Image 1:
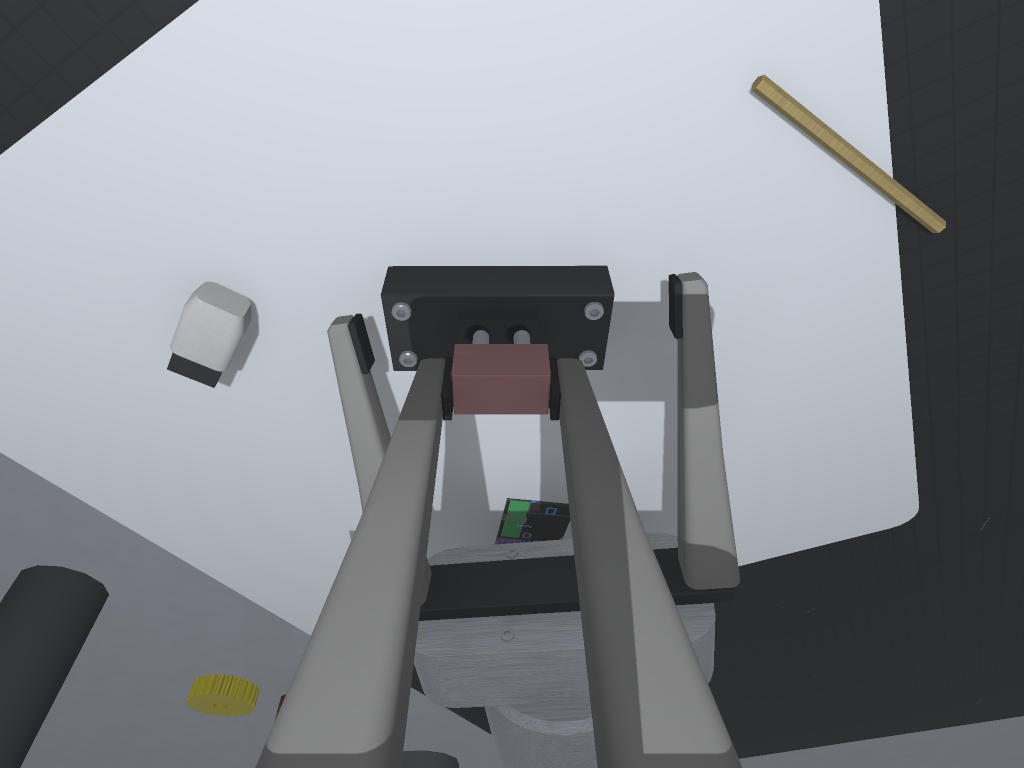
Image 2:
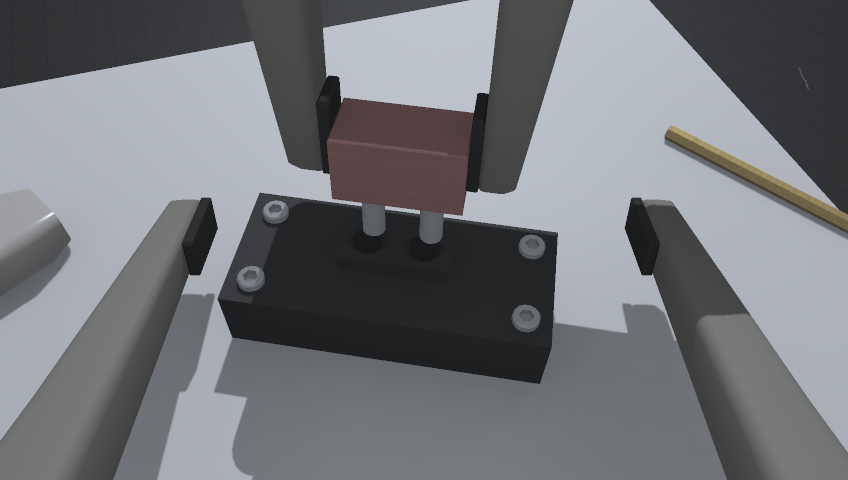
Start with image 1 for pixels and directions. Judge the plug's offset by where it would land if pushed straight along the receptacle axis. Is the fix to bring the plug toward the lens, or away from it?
Away from the lens, 1.2 mm.
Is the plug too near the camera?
Yes
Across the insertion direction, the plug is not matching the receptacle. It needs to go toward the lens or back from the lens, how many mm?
Back from the lens, 1.2 mm.
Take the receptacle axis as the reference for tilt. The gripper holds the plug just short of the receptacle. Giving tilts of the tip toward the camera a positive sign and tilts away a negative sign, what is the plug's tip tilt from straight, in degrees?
-4.8°
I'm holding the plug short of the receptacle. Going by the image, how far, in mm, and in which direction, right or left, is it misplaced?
1.1 mm, right
